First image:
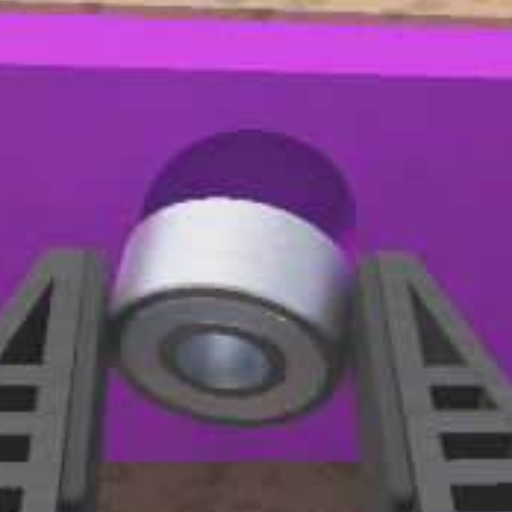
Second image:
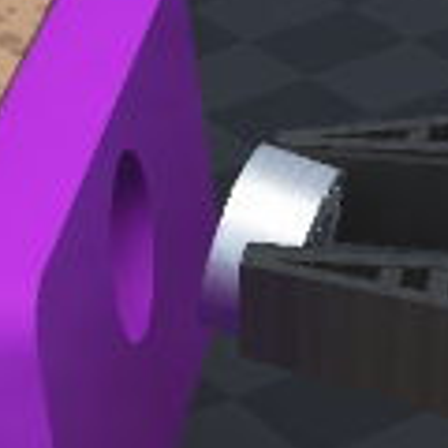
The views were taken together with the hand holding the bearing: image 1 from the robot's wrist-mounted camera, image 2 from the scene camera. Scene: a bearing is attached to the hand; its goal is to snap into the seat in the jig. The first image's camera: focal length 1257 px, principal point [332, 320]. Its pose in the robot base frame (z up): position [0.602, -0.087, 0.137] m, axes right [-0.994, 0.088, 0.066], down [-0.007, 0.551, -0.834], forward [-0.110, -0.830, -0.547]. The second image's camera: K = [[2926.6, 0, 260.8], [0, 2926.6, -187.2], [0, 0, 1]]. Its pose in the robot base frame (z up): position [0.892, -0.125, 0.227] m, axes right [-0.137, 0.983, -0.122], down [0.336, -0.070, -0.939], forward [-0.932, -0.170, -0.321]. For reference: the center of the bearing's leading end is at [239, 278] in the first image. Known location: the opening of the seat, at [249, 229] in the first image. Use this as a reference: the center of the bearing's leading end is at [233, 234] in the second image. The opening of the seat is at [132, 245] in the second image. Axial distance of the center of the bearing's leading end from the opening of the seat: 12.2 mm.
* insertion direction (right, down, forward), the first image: [-0.09, -0.55, 0.83]
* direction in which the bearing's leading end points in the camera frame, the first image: [0.11, -0.79, 0.60]
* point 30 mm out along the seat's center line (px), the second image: [391, 233]
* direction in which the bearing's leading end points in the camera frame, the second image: [-0.93, -0.31, 0.20]
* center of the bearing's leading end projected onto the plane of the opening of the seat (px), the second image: [128, 239]
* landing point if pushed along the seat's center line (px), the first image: [235, 215]

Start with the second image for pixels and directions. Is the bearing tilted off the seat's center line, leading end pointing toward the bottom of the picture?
no

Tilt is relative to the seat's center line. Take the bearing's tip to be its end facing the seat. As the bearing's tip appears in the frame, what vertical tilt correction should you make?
Tip tilted down

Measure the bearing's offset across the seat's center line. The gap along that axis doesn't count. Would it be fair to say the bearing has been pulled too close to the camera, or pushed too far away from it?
pulled

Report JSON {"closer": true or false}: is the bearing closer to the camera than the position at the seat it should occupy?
{"closer": true}

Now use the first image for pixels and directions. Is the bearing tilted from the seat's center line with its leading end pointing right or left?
right
